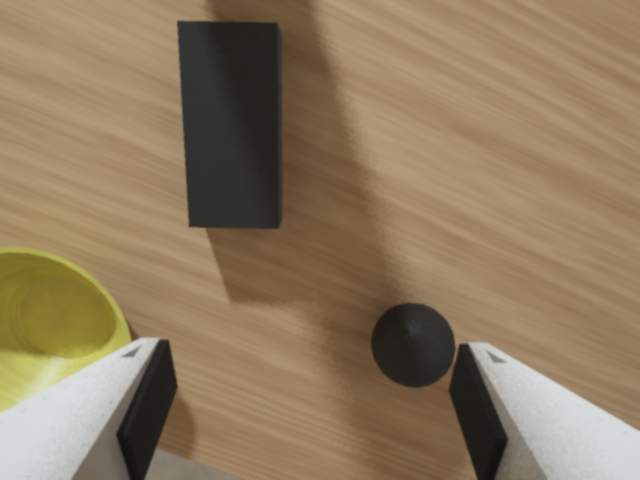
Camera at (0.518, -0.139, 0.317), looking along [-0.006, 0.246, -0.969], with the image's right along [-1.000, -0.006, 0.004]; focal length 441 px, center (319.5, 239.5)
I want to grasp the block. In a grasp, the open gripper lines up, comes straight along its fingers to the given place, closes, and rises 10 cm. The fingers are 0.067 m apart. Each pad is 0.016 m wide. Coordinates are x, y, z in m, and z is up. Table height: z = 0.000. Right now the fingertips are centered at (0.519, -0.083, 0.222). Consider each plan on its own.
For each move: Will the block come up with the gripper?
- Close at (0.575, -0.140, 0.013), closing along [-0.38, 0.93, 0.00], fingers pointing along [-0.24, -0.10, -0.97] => No.
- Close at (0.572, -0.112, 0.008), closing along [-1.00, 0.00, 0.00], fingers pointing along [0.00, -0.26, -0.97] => Yes.
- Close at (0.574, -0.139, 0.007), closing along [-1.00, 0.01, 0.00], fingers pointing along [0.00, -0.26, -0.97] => Yes.
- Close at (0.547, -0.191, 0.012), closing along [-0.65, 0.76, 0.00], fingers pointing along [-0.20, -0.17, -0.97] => No.
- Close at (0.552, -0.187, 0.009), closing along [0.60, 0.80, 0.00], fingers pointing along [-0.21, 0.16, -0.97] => No.
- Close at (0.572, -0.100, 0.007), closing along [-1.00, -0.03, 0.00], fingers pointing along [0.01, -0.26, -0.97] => Yes.
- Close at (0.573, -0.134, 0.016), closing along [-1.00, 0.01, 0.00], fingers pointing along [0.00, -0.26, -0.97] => Yes.
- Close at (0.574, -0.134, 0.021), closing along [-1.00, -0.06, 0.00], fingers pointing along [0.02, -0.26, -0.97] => Yes.
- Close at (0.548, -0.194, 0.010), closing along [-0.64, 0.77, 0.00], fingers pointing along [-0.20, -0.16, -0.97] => No.
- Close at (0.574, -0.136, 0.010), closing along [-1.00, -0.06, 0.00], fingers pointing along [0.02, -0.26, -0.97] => Yes.
